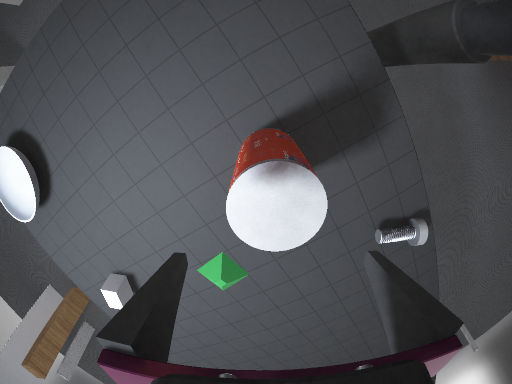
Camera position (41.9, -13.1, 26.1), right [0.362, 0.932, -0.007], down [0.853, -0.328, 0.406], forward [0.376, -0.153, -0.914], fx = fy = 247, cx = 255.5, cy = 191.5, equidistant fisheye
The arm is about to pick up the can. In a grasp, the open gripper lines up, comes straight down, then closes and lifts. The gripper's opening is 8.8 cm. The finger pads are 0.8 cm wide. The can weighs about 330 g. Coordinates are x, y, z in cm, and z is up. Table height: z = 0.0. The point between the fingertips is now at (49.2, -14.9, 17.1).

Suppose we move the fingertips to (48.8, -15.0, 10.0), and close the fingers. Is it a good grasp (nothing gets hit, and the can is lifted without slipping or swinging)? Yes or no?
Yes
